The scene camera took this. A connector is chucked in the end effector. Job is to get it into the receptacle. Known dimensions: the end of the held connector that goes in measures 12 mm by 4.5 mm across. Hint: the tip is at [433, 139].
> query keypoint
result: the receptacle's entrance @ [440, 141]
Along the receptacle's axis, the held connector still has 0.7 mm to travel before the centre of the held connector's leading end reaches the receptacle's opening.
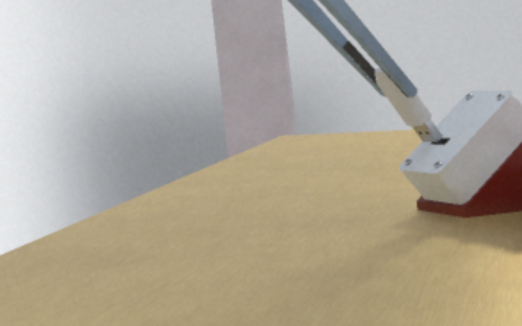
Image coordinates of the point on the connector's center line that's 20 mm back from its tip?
[410, 108]

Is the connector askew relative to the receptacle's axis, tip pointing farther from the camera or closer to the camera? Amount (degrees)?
2 degrees closer

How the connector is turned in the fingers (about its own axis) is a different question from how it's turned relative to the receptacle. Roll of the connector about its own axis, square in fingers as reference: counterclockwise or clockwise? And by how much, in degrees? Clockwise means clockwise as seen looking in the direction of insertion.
Can't tell exactly from this view: probably between 20 degrees clockwise and 10 degrees counterclockwise. I'd look again from closer, or from another side.

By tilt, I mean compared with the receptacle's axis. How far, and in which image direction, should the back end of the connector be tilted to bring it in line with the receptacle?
4° to the left

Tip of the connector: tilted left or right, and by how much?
Left by 4°

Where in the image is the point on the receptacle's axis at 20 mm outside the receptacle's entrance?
[415, 111]

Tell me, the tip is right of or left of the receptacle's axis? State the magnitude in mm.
2.2 mm left

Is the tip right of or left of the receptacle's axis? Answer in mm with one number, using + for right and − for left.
-2.2

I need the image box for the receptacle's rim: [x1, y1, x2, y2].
[429, 137, 450, 145]

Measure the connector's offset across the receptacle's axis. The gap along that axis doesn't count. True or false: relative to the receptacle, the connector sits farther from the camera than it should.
True

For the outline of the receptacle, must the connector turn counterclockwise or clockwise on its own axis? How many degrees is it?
Unclear from this view: somewhere between 14 degrees clockwise and 15 degrees counterclockwise. A closer look or another angle would help.

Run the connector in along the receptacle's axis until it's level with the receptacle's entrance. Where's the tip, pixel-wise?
[433, 140]

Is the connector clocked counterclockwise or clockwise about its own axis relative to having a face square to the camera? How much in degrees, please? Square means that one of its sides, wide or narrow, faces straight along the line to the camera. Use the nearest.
Unclear from this view: probably between 18 degrees counterclockwise and 47 degrees counterclockwise. A closer look or another angle would help.

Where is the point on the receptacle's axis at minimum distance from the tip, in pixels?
[439, 140]
